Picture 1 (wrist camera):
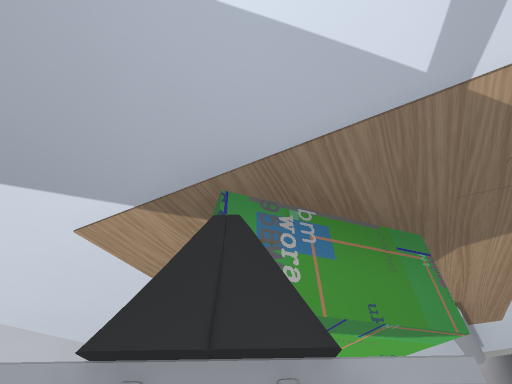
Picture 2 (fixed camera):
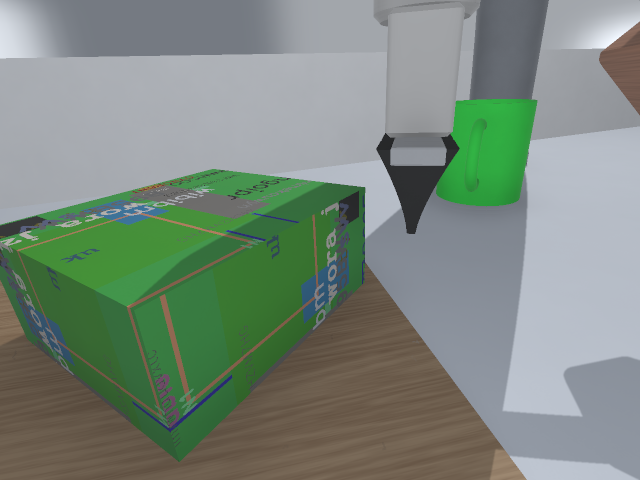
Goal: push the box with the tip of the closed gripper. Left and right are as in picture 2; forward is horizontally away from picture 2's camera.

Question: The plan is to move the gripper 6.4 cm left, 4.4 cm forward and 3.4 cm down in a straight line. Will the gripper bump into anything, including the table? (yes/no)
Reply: yes
